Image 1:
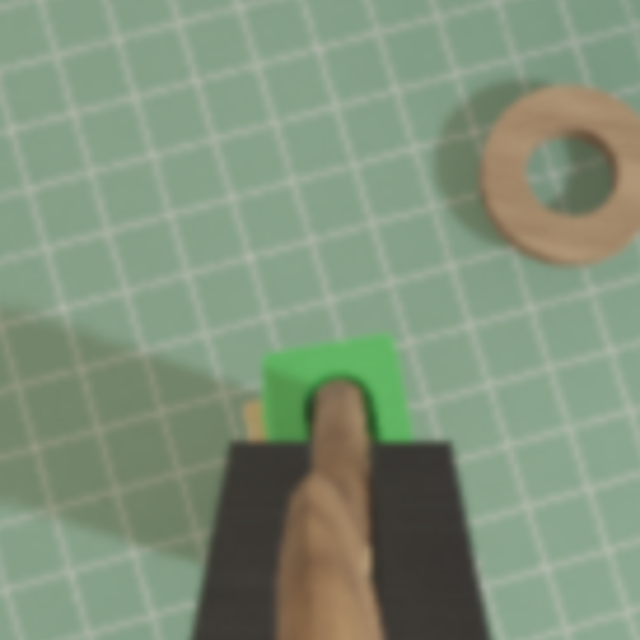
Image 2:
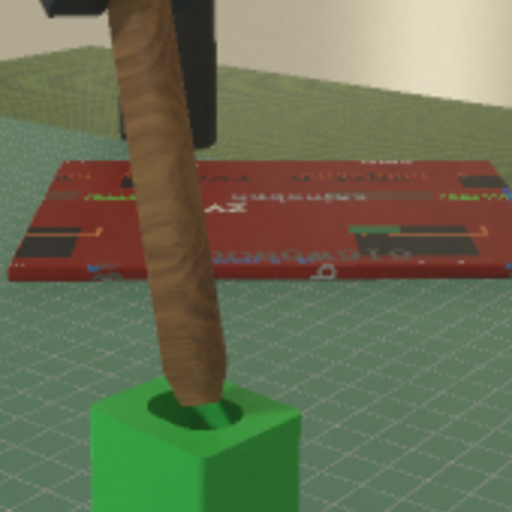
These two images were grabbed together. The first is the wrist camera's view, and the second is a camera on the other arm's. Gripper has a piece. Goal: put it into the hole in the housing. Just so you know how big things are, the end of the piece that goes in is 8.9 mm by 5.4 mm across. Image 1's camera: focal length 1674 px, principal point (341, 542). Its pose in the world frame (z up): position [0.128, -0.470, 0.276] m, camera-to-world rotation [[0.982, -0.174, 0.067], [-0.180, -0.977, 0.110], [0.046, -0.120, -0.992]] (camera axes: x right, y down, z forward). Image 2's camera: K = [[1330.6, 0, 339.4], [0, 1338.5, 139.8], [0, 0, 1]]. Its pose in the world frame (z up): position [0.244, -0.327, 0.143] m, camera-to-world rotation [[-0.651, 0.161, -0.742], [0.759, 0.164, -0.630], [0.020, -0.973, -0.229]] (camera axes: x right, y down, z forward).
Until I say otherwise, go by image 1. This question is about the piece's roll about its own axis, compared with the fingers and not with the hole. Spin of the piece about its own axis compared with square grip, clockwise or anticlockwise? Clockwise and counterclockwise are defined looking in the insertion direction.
anticlockwise
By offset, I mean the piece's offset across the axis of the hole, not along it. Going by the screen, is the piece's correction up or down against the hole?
The correction is down on the screen.
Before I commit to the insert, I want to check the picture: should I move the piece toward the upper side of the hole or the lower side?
Move it toward the lower side in the picture.
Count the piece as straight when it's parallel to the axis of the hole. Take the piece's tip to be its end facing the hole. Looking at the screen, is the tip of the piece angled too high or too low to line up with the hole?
Too high
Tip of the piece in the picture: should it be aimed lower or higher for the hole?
lower
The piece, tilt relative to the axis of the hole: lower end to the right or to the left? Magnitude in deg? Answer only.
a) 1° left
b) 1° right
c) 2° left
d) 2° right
d
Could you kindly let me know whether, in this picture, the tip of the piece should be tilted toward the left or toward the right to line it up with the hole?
The tip should be tilted toward the left.
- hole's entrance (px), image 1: (341, 421)
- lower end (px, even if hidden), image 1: (340, 411)
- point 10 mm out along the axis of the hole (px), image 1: (345, 405)
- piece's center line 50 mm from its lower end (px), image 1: (340, 496)
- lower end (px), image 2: (201, 403)
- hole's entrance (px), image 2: (195, 409)
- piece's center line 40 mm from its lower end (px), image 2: (147, 65)
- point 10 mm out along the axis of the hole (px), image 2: (194, 328)
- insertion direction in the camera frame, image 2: [-0.02, 0.97, 0.23]
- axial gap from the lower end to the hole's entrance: 1.1 mm
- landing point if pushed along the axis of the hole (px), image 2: (201, 411)
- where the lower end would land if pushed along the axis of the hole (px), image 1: (340, 413)
